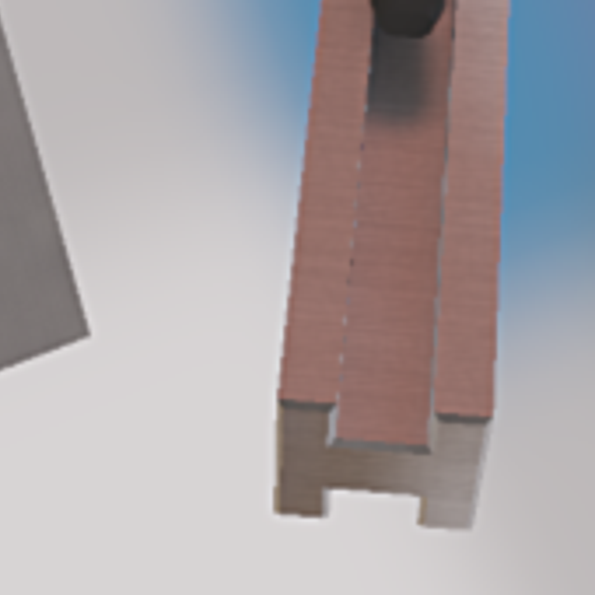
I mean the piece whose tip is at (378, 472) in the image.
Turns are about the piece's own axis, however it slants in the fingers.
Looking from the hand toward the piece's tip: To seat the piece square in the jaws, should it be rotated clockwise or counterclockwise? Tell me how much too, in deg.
Counterclockwise, 5 degrees
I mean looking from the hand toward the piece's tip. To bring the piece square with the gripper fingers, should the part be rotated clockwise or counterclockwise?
Counterclockwise
